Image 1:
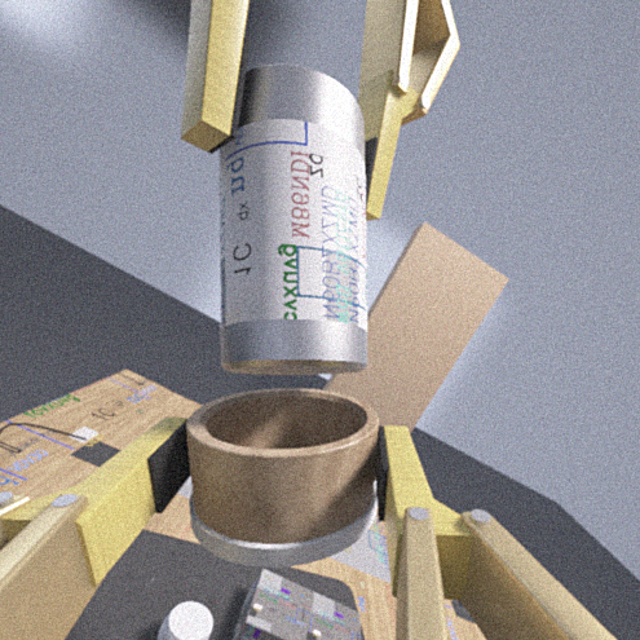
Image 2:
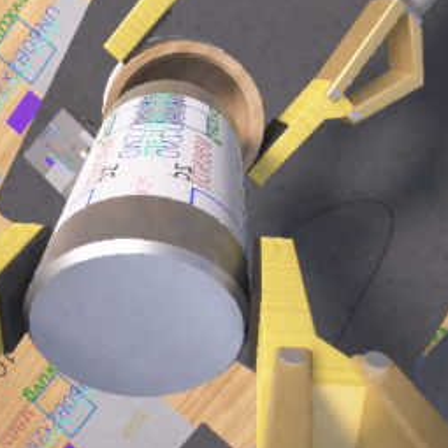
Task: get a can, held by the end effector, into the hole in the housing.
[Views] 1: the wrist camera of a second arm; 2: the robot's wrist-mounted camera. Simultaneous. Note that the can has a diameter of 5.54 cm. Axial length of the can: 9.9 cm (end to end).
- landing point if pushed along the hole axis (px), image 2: [170, 135]
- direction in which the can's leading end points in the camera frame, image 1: [0.01, 1.00, -0.02]
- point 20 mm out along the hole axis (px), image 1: [286, 362]
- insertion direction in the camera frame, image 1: [-0.05, 0.96, 0.28]
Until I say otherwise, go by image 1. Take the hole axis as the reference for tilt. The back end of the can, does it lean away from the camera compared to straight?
Yes
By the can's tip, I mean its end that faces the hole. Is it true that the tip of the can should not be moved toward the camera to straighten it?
Yes
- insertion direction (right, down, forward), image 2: [-0.23, -0.32, 0.92]
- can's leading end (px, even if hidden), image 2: [172, 143]
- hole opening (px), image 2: [186, 125]
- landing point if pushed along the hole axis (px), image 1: [296, 407]
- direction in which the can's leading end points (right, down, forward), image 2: [-0.05, -0.56, 0.83]
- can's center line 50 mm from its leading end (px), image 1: [295, 244]
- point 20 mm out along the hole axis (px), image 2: [191, 135]
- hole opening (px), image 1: [287, 413]
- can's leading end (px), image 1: [296, 371]
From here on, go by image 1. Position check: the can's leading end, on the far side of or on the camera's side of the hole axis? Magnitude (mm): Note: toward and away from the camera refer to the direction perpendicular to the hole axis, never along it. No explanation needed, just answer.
far side, 8 mm
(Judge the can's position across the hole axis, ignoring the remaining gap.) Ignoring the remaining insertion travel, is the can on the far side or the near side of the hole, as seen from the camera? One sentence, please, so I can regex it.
It is on the far side.
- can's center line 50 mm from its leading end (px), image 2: [159, 215]
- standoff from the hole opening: 15 mm
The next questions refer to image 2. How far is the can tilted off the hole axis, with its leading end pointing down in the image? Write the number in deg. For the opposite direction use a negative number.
-15
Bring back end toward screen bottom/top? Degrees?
Toward screen top, 15°
